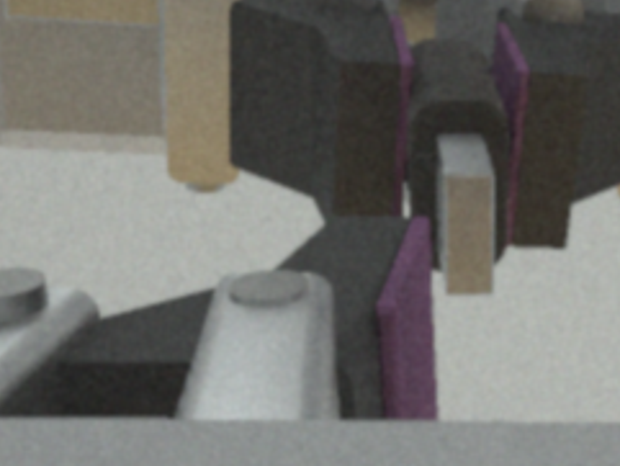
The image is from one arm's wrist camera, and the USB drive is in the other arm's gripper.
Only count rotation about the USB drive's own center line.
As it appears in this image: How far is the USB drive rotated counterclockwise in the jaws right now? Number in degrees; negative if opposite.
5
